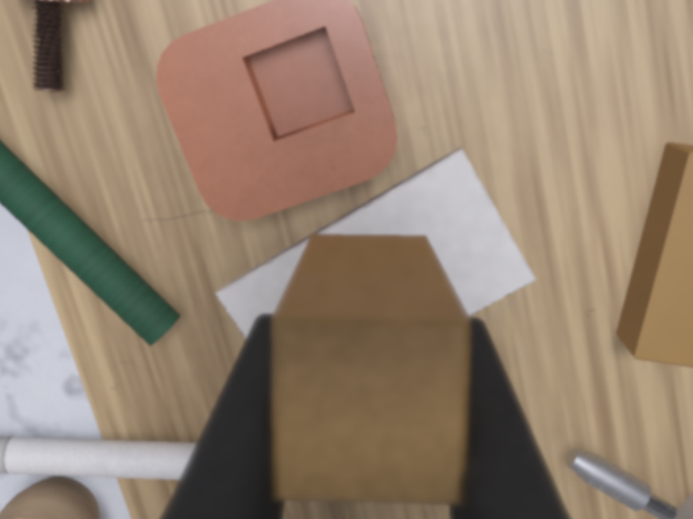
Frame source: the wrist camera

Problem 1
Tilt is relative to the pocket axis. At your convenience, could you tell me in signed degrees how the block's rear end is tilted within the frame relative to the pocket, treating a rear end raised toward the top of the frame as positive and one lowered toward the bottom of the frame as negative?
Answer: +6.5°

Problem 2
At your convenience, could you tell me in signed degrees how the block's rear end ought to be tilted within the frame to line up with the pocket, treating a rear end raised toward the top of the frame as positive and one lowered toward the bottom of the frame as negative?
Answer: -6.5°

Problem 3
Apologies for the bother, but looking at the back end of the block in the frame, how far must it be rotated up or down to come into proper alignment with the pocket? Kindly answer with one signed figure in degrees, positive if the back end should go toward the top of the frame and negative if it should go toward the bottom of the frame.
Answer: -6.5°

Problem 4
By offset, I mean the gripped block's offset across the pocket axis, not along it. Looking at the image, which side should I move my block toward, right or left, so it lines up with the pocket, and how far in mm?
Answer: Left, 17 mm

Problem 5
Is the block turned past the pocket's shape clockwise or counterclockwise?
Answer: clockwise

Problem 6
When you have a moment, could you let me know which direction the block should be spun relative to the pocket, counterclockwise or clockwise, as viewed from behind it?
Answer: Counterclockwise

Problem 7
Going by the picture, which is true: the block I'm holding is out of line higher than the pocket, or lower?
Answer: lower

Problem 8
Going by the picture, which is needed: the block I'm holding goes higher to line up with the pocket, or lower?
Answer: higher

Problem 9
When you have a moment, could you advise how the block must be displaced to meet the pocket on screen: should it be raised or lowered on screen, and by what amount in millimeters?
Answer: Raised, 24 mm
